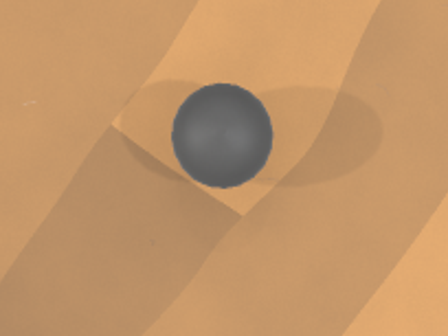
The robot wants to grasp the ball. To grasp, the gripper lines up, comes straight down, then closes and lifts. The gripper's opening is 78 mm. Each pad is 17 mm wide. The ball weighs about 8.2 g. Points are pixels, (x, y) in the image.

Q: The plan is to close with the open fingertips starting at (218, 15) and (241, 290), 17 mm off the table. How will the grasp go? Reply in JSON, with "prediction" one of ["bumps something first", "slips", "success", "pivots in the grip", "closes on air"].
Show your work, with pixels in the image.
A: Way in: clear.
The fingers overlap it by 13 mm from their tips.
Width at the pads: 28 mm
Once gripped, the pads press on it about 10° from head-on.
Weight: about 8.2 g
Center of mass: (222, 136), 2 mm horizontally from the middle of where it's gripped
The pads can hold that.
Answer: {"prediction": "success"}
